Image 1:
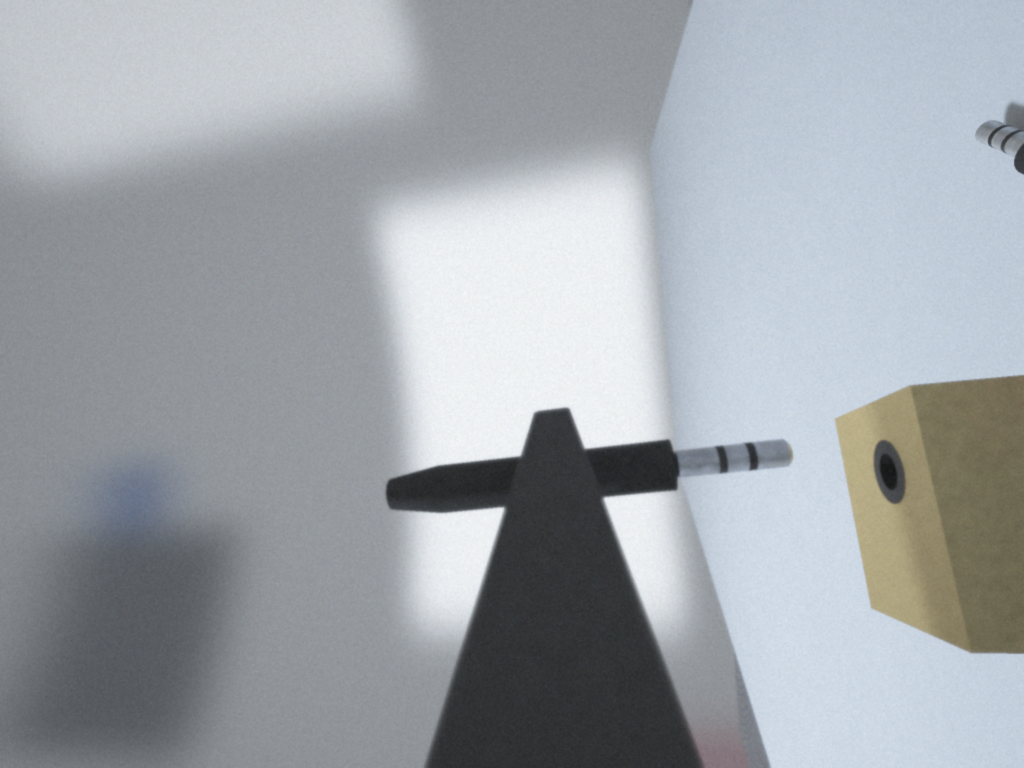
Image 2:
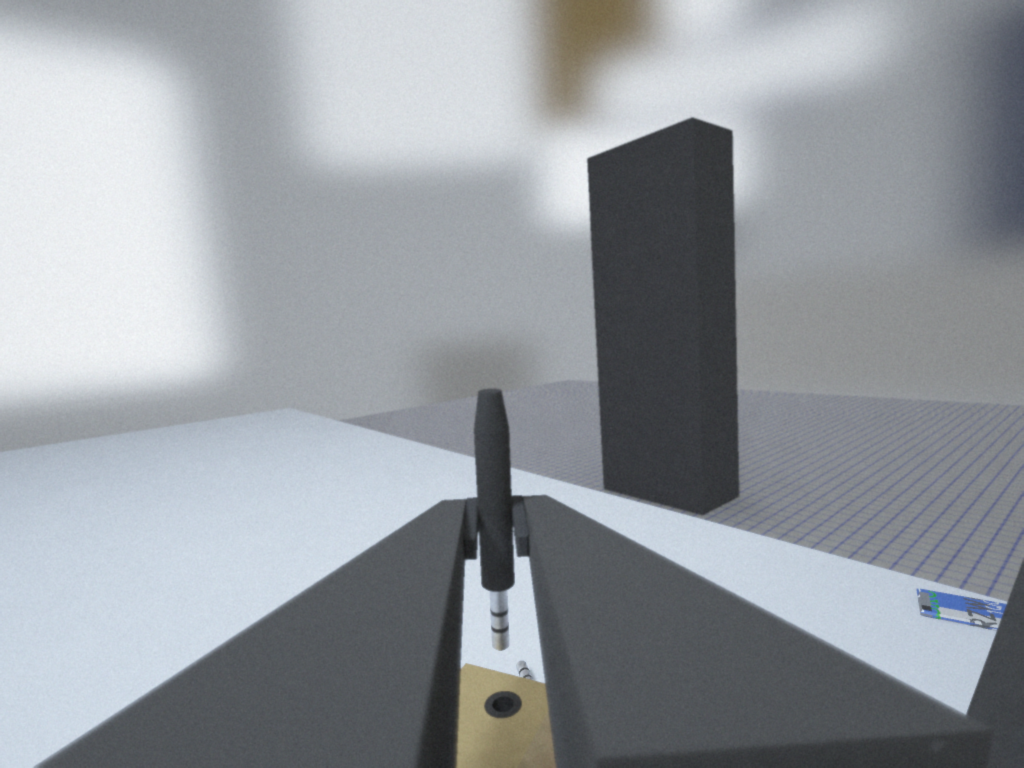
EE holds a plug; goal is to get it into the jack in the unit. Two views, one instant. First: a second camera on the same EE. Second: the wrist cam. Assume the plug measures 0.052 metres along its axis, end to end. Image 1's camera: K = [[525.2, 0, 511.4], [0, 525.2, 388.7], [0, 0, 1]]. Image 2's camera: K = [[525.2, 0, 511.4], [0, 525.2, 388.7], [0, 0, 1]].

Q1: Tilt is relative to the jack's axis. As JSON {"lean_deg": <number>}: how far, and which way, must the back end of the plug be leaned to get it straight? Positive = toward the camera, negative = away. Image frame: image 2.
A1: {"lean_deg": -4}

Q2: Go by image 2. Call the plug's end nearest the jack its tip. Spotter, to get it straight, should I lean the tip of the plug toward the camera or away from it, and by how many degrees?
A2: Toward the camera, 4°

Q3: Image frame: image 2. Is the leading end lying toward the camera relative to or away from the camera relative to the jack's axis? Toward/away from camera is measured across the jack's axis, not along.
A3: away

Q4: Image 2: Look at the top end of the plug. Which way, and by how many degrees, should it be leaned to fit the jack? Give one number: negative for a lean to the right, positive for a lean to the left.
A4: +2°

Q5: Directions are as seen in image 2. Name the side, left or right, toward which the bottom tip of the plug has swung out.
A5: left
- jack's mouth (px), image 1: (888,471)
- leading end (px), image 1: (789,452)
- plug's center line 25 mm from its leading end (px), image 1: (585,473)
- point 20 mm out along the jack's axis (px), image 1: (706,482)
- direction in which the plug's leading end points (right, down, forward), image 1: [0.98, -0.13, -0.15]
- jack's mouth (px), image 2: (503,704)
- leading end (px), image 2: (500,646)
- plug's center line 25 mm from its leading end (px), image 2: (495,529)
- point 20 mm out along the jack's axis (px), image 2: (495,607)
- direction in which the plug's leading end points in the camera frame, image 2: [0.03, 0.98, 0.19]
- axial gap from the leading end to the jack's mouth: 9.8 mm
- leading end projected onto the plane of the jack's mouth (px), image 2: (504,692)
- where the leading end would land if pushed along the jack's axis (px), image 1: (878,446)
